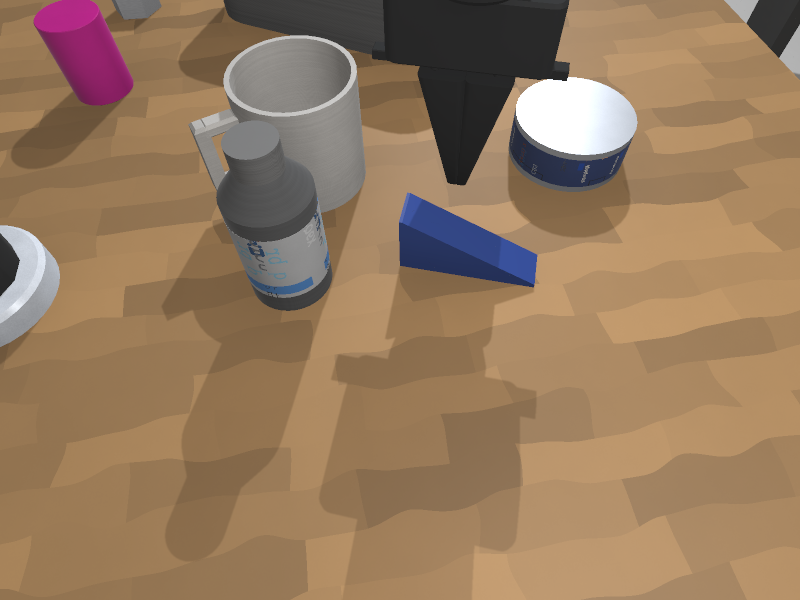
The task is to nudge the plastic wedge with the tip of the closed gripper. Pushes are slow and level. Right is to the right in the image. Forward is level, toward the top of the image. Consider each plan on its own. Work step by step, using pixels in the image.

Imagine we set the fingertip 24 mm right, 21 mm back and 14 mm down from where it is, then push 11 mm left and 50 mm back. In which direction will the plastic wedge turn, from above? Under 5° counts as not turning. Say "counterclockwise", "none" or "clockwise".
Center of mass: (450, 244)
Path: (491, 217) to (482, 276)
Looking along the push, its line passes 23 mm left of the center of mass.
Pushing on the left turns it clockwise.
Answer: clockwise

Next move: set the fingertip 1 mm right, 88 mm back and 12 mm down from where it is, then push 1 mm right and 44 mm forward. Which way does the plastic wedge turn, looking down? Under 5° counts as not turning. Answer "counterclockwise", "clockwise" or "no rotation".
Center of mass: (450, 244)
Path: (465, 298) to (462, 242)
Looking along the push, its line passes 8 mm right of the center of mass.
Pushing on the right turns it counterclockwise.
Answer: counterclockwise

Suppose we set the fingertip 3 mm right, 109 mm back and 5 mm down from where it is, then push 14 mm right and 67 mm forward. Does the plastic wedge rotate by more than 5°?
Center of mass: (450, 244)
Path: (472, 320) to (486, 232)
Looking along the push, its line passes 21 mm right of the center of mass.
Pushing on the right turns it counterclockwise.
Answer: Yes

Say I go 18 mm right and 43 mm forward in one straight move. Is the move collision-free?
Path of the gripper's tip: (456, 181) to (477, 139)
Height above the table: 19 mm to 19 mm
Nothing is in the way.
Answer: Yes
